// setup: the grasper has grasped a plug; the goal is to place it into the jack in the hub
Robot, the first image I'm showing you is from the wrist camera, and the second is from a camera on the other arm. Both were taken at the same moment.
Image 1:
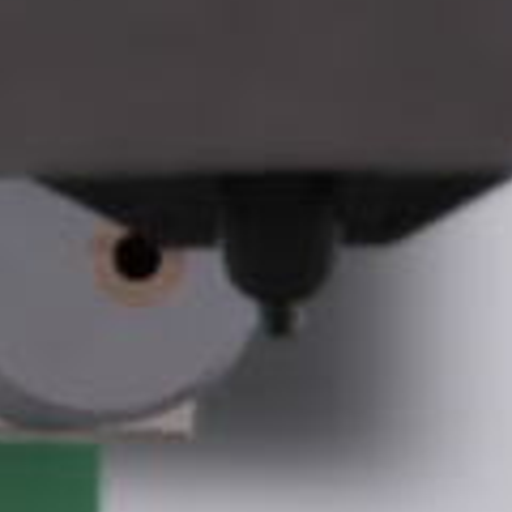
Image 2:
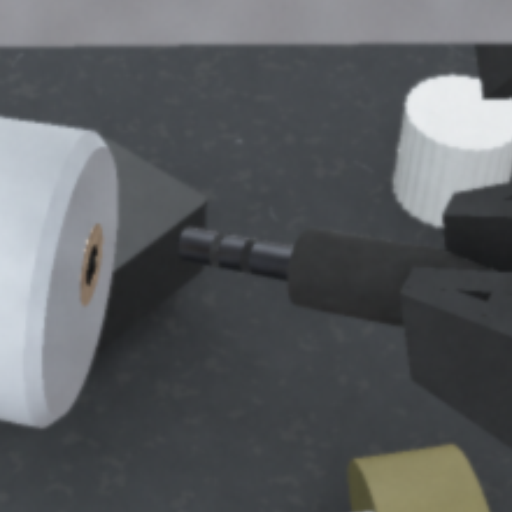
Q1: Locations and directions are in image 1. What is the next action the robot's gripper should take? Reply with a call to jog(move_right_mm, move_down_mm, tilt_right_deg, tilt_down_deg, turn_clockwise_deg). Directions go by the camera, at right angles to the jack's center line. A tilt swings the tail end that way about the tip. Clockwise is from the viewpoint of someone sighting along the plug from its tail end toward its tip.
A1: jog(-9.9, -5.3, 16, 14, 0)
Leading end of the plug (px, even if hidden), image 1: (279, 319)
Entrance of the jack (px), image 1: (137, 257)
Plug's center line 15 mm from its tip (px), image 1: (278, 248)
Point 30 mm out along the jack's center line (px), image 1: (233, 202)
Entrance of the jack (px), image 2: (91, 265)
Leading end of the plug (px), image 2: (182, 243)
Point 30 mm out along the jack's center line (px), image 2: (407, 315)
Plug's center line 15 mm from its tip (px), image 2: (314, 268)
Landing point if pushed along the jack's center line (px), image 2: (118, 232)
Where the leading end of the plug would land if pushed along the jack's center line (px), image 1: (256, 325)
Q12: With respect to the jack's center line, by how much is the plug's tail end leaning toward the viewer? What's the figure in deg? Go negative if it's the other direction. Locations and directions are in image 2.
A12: 22
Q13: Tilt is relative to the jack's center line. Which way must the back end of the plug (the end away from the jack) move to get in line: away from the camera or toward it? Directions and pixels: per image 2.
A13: Away from the camera
